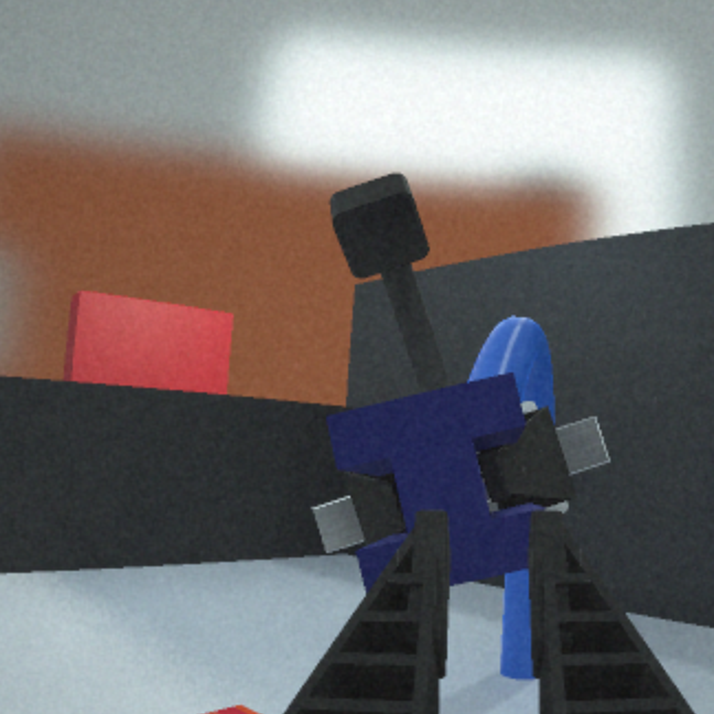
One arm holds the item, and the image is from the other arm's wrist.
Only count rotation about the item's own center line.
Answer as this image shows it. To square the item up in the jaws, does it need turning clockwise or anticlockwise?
Anticlockwise
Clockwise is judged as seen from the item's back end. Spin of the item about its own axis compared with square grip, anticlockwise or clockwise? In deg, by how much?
5 degrees anticlockwise
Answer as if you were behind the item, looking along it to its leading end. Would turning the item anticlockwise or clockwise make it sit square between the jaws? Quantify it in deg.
5 degrees clockwise
